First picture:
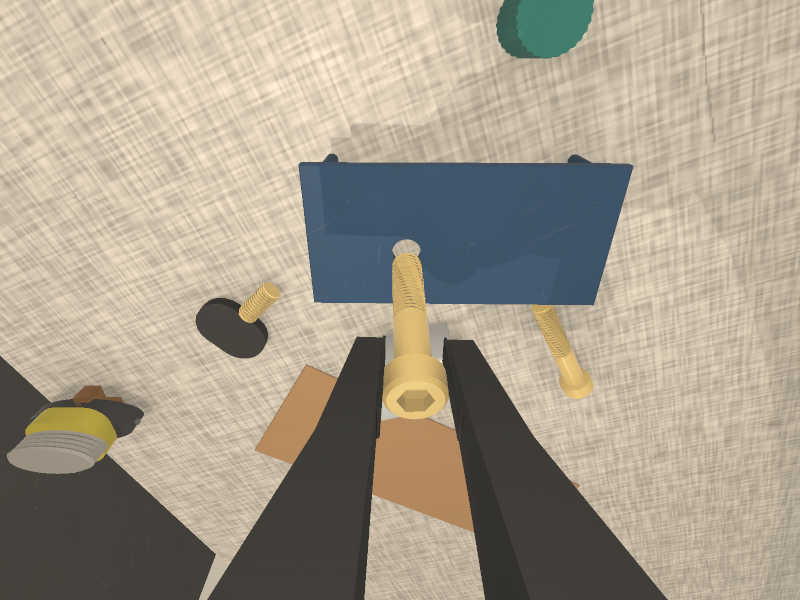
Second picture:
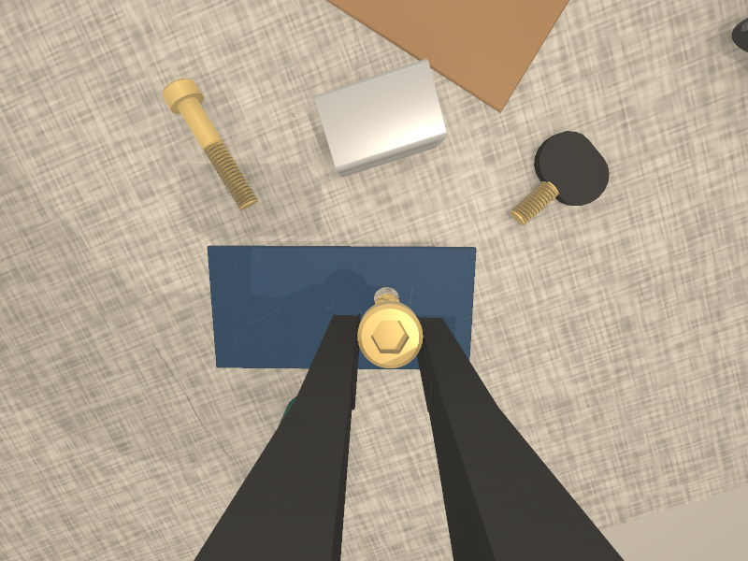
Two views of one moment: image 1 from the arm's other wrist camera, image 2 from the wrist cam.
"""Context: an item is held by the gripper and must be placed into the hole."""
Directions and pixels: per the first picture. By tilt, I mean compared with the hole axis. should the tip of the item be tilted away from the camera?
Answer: yes

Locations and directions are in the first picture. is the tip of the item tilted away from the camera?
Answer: no

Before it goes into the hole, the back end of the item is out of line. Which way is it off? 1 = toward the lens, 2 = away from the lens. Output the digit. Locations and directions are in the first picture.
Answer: 2
